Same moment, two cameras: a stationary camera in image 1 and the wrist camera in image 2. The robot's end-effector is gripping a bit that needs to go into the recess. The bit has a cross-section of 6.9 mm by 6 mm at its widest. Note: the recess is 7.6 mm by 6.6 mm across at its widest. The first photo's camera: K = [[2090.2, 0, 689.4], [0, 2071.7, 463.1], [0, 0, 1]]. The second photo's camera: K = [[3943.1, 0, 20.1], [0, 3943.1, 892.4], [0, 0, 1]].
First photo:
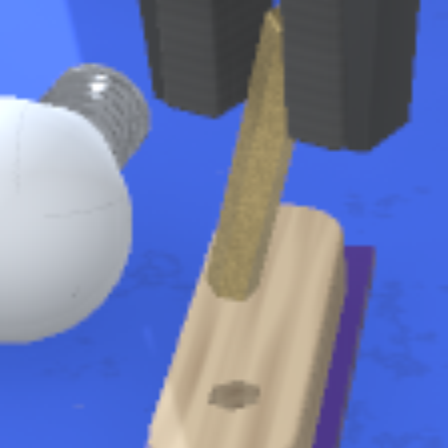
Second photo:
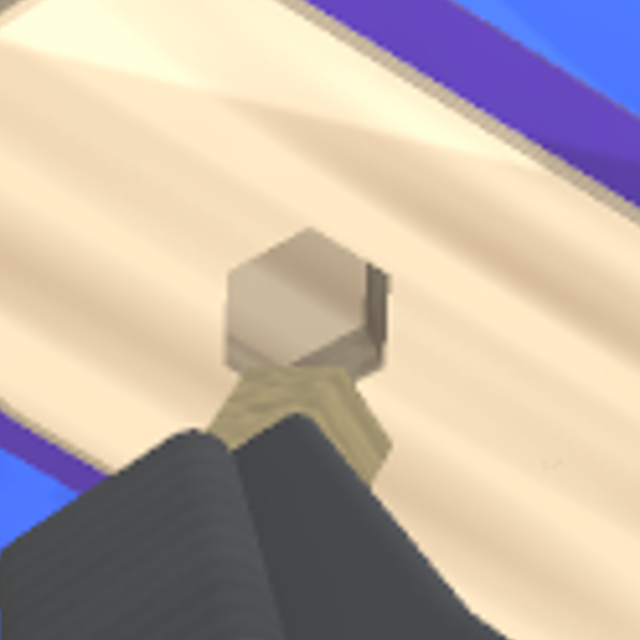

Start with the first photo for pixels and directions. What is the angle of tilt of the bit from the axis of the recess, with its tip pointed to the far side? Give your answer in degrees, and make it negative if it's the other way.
+14

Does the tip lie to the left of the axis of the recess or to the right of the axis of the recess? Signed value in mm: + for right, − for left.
+1.0

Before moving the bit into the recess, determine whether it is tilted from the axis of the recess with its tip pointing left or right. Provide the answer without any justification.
left

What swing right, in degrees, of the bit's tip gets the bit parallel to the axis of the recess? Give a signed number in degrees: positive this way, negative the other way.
+13

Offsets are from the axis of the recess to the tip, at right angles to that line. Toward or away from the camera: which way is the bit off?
Toward the camera

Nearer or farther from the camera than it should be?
nearer

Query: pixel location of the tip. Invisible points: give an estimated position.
(231, 286)

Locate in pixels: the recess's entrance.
(234, 395)

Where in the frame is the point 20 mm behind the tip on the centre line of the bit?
(258, 174)

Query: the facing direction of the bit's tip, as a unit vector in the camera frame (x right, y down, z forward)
[-0.32, 0.65, 0.69]

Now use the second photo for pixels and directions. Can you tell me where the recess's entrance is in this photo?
(306, 320)

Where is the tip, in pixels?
(303, 439)

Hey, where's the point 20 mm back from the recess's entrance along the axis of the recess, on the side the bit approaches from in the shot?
(355, 437)

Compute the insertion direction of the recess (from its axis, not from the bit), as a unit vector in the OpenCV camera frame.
[-0.02, -0.35, 0.94]

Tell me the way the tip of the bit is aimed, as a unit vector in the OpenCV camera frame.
[0.28, -0.46, 0.84]

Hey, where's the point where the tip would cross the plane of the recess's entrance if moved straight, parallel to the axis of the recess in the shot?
(263, 331)

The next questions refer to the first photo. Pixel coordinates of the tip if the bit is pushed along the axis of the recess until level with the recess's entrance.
(243, 400)
